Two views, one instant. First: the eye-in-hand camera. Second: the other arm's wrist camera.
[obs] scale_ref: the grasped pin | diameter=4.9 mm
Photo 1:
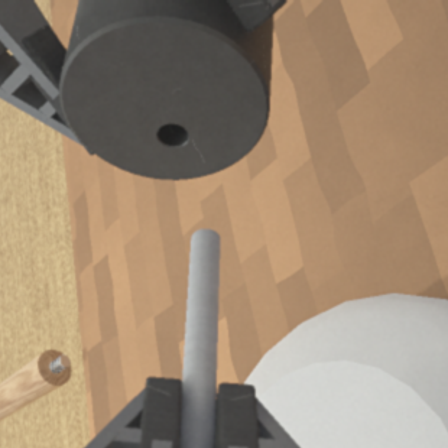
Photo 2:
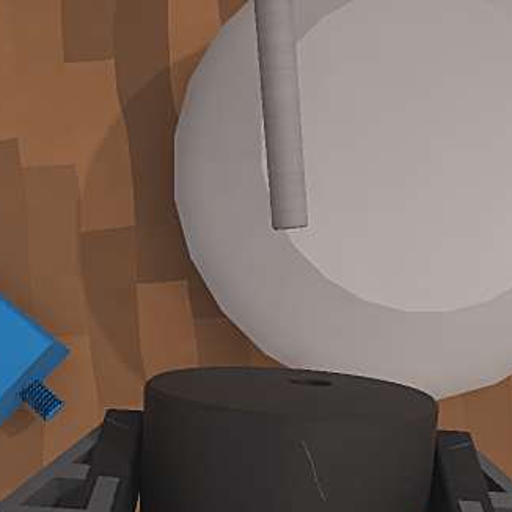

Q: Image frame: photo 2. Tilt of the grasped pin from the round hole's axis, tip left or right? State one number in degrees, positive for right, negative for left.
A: 8

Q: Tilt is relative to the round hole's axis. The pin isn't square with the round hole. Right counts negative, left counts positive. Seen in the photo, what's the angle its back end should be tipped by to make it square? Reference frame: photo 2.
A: -8°

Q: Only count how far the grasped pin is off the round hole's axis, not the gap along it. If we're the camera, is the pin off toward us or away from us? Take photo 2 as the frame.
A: away from us

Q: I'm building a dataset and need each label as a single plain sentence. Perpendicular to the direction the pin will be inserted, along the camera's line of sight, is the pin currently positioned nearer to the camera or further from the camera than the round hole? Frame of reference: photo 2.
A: It is positioned further from the camera.

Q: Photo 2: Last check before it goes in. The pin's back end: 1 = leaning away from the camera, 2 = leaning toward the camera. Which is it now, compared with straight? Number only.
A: 2
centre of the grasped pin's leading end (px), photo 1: x=205, y=238
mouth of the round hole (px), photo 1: x=172, y=136
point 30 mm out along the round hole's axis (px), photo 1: x=154, y=278
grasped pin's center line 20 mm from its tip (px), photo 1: x=201, y=332
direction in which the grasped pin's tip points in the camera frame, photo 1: [0.08, -0.81, 0.58]
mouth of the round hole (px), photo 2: x=310, y=382
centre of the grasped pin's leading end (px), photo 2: x=290, y=228
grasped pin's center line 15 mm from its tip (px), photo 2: x=281, y=112
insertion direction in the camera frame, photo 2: [-0.06, 0.99, 0.16]
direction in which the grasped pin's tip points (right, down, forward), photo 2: [0.10, 0.97, 0.24]
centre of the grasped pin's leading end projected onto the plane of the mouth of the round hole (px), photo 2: x=280, y=372
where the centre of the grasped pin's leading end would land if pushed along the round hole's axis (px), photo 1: x=214, y=146

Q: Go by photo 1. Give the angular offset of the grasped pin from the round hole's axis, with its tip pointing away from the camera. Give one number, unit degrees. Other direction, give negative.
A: 10

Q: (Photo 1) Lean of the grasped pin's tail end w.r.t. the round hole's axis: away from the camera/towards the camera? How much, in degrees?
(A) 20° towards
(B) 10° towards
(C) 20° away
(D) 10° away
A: B
